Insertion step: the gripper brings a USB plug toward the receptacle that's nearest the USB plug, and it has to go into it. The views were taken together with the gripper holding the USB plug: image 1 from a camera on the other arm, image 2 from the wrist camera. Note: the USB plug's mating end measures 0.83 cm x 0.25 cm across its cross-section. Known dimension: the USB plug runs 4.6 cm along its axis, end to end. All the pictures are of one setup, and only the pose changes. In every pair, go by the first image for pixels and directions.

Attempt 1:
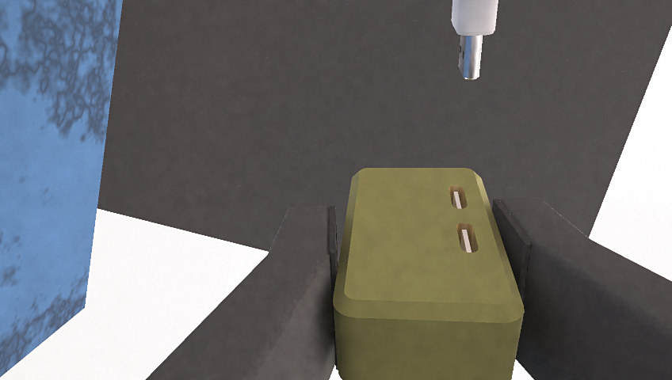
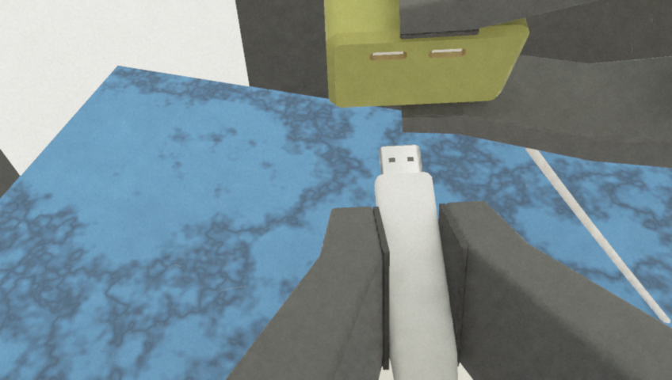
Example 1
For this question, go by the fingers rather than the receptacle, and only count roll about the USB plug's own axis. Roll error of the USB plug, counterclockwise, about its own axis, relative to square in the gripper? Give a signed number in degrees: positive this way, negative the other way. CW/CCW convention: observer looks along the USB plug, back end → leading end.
0.0

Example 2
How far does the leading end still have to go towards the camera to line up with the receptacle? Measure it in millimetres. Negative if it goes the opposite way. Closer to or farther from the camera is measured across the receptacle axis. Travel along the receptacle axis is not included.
0.0
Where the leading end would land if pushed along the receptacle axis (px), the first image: [457, 196]

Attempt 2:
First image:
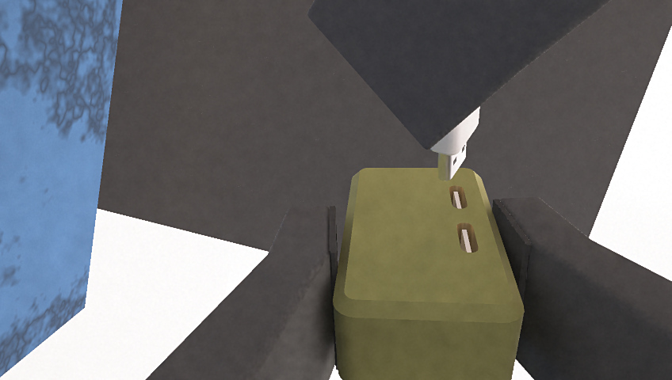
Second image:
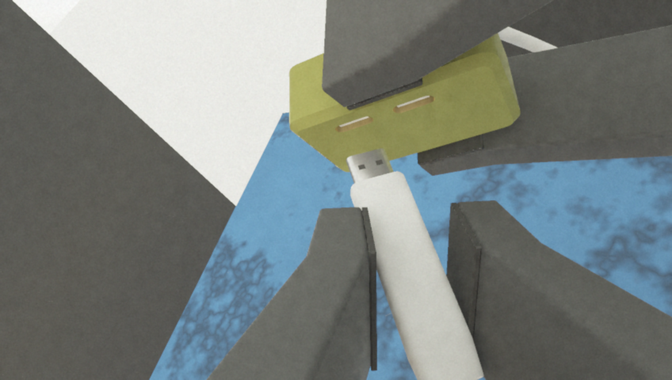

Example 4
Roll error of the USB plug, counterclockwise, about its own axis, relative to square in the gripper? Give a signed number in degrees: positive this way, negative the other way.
0.5

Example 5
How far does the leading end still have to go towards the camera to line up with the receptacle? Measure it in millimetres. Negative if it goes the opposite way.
-1.4
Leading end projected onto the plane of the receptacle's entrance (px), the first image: [449, 199]
